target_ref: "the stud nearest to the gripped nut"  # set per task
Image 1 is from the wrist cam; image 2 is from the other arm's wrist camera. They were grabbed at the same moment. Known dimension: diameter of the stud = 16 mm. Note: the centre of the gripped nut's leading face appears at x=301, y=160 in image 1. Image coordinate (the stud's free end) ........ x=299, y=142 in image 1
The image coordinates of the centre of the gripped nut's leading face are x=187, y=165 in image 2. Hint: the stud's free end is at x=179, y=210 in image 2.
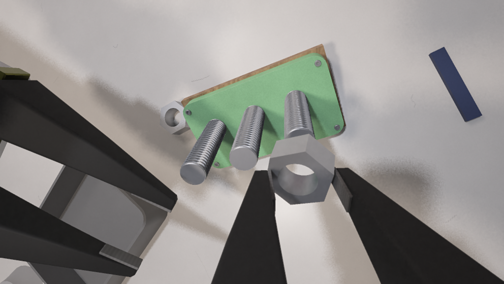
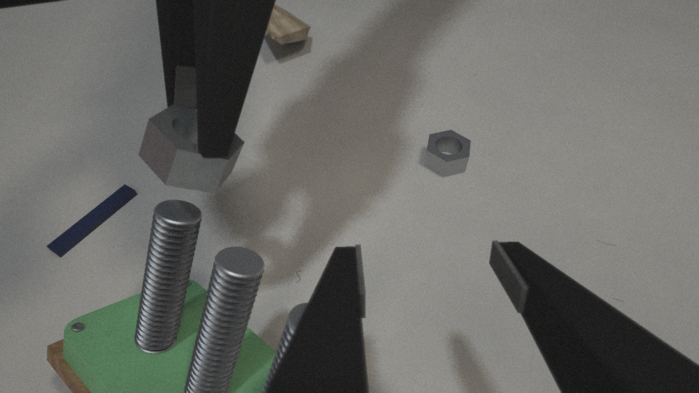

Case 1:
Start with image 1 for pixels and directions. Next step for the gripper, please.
Swing the gripped nut's rear end 11° right and 3° towards the camera, pivoting on its leading end. Then push it straight on.
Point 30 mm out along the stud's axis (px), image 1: x=303, y=177
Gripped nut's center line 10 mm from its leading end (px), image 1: x=298, y=174
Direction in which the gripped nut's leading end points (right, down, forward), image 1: [0.28, -0.53, 0.80]
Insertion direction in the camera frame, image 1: [0.11, -0.48, 0.87]
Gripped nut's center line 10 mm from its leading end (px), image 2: x=196, y=140
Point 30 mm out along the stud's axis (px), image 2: x=193, y=130
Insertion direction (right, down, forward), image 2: [-0.31, 0.85, 0.42]
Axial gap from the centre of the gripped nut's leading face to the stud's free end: 17.6 mm
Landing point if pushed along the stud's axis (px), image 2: x=179, y=210
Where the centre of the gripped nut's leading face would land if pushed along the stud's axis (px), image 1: x=299, y=142
